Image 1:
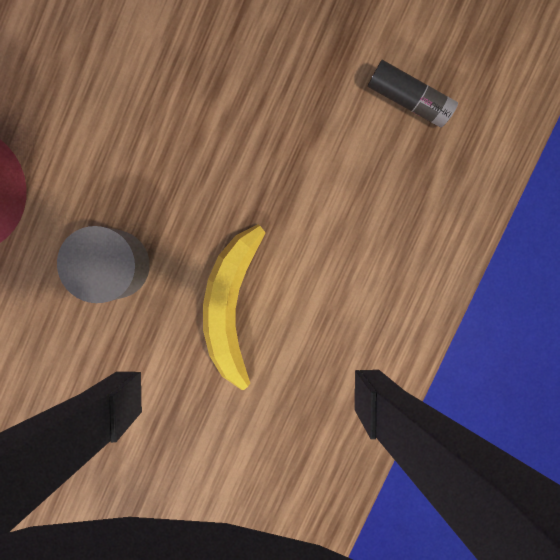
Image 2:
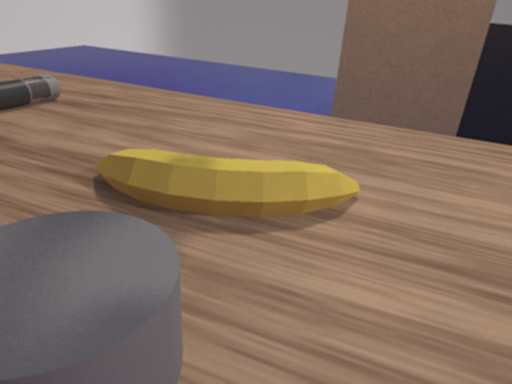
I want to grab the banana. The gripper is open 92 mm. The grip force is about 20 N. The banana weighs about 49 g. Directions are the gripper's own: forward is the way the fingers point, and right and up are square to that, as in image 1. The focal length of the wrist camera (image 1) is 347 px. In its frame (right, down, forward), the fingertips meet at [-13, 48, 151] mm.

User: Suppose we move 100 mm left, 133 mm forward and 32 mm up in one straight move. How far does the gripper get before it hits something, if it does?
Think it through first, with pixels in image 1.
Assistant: Path of the gripper's tip: [248, 390] to [135, 290]
Height above the table: 150 mm to 17 mm
After 152 mm, a finger hits the cylinder at [80, 299].
Answer: About 152 mm
